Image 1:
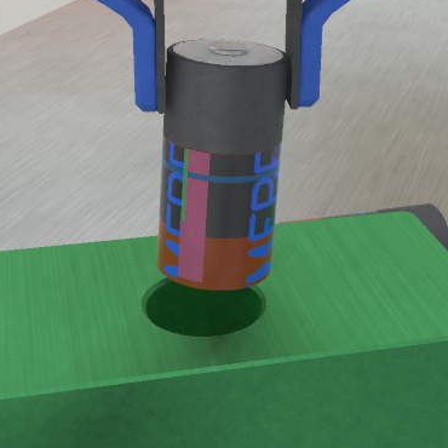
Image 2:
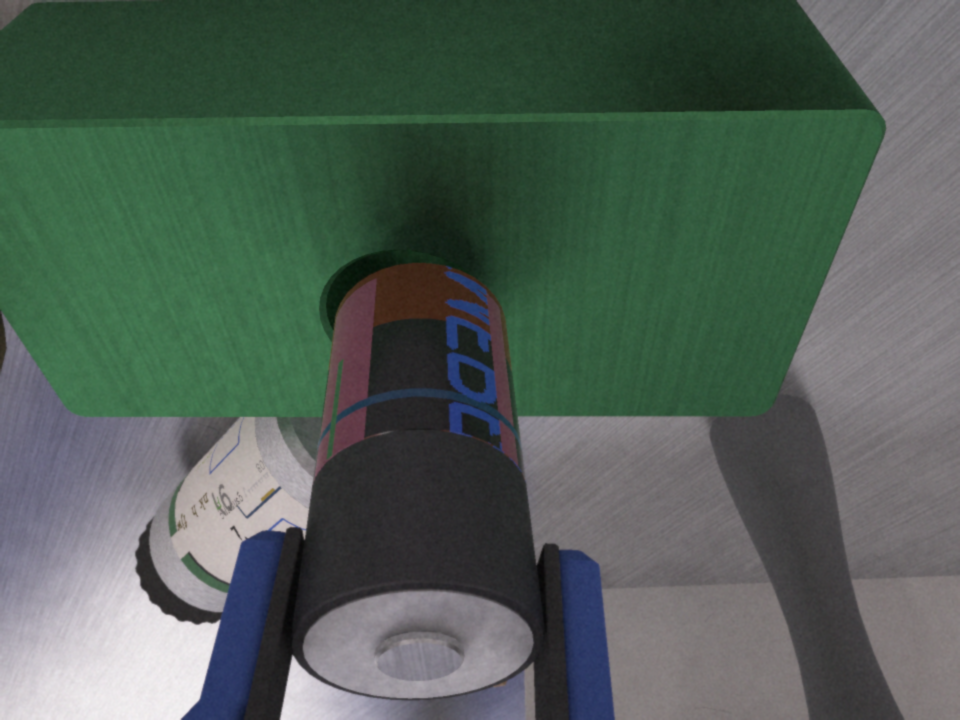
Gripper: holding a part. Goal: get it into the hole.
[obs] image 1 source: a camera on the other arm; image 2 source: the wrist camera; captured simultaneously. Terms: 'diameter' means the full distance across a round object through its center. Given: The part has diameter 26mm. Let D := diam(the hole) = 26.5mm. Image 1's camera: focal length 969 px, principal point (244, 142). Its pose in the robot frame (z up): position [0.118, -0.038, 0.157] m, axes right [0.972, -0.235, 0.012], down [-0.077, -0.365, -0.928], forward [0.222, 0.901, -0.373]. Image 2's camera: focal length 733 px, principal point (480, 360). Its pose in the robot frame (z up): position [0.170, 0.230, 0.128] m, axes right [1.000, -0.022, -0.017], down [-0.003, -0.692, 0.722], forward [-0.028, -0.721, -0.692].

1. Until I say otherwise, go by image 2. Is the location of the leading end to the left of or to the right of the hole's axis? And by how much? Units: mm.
2.4 mm right

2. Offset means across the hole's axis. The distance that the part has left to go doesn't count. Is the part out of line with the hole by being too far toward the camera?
Yes

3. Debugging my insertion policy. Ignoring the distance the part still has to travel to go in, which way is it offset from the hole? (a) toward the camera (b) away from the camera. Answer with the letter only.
a

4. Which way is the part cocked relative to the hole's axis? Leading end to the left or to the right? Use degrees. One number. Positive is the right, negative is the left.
-4

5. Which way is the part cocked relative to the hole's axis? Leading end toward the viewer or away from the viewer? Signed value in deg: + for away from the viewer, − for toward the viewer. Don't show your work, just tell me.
+4
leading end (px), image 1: (214, 265)
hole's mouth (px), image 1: (204, 301)
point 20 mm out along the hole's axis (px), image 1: (203, 222)
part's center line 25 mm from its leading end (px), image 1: (220, 162)
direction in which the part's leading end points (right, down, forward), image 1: [-0.07, 0.95, 0.31]
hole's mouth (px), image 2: (407, 319)
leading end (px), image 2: (421, 331)
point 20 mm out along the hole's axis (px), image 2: (395, 414)
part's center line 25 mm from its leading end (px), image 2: (420, 459)
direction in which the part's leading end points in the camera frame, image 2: [-0.06, -0.68, 0.73]
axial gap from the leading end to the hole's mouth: 6.8 mm
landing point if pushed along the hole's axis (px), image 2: (424, 301)
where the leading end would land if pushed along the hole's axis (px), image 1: (214, 291)
